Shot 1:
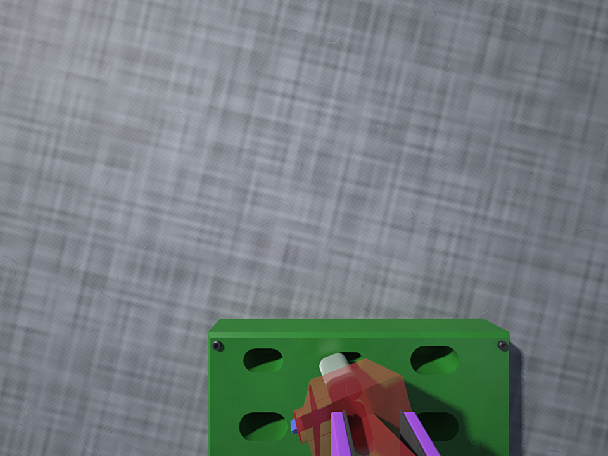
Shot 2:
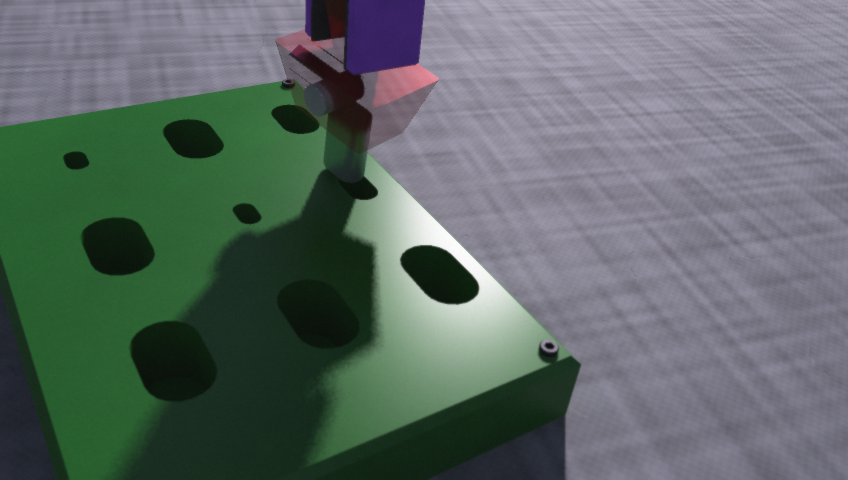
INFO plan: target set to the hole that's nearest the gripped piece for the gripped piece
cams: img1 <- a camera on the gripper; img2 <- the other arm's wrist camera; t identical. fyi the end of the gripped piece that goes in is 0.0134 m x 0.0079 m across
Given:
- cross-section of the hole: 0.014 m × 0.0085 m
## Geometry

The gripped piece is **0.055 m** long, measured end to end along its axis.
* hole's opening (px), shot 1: (348, 360)
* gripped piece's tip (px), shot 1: (332, 362)
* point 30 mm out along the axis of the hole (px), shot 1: (365, 408)
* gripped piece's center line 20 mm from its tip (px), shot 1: (346, 392)
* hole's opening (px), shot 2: (358, 186)
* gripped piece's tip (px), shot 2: (343, 169)
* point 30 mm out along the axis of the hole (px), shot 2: (363, 88)
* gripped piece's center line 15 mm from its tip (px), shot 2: (348, 126)
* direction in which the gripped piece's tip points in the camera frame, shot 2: [-0.17, 0.70, 0.69]
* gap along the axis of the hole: 1 mm
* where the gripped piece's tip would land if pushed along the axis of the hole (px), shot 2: (343, 172)
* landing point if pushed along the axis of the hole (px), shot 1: (332, 361)
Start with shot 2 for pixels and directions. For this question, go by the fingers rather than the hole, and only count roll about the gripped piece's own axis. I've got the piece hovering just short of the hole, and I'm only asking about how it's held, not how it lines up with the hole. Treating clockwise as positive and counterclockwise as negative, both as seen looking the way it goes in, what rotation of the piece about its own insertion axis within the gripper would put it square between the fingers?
16°
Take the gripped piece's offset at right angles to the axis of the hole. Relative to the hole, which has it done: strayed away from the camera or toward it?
away
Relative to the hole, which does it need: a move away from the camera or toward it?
toward
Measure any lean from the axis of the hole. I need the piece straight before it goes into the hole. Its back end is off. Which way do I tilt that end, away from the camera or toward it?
Away from the camera.
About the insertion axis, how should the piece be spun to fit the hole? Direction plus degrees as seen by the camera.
CW 16°
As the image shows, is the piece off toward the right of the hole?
No
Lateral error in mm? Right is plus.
-4 mm
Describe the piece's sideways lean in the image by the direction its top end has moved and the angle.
Right, 4°
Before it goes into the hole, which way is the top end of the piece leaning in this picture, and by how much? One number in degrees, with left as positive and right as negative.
-4°
